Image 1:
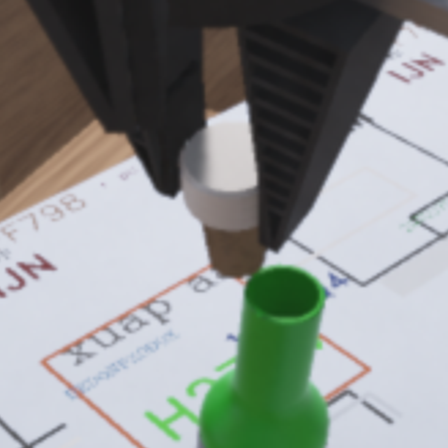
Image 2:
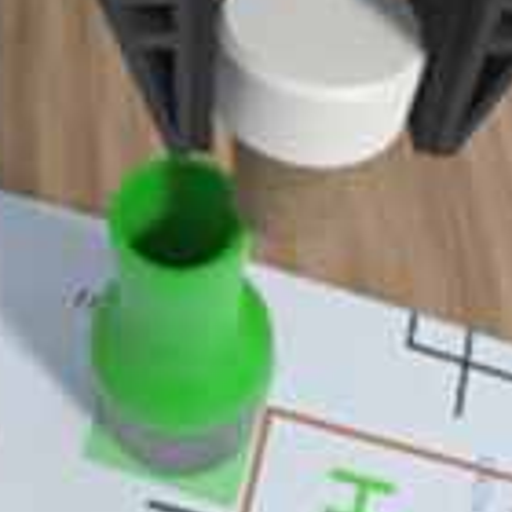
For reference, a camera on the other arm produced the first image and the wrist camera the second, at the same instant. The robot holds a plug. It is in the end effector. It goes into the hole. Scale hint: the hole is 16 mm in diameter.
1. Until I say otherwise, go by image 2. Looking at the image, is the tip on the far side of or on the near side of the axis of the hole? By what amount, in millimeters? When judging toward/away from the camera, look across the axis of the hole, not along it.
Far side, 2 mm
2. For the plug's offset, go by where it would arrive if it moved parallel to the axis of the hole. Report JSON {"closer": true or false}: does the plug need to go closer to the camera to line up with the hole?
{"closer": true}
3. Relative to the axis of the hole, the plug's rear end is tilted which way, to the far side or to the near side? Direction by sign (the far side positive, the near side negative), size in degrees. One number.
8
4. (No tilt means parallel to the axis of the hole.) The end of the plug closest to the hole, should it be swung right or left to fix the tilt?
It should be swung right.
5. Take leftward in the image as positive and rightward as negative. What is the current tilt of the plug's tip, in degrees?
2°
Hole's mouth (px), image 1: [284, 292]
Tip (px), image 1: [237, 255]
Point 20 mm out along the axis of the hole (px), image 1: [295, 228]
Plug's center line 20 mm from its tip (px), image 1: [234, 194]
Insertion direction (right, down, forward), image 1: [-0.06, 0.62, 0.79]
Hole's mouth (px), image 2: [179, 214]
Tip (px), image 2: [283, 201]
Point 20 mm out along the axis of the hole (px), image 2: [178, 131]
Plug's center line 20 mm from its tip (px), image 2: [306, 94]
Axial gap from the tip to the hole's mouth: 4 mm
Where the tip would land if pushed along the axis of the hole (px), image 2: [280, 214]
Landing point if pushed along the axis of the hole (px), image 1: [236, 266]
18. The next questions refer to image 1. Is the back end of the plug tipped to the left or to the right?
left
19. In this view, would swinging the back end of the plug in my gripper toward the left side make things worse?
Yes
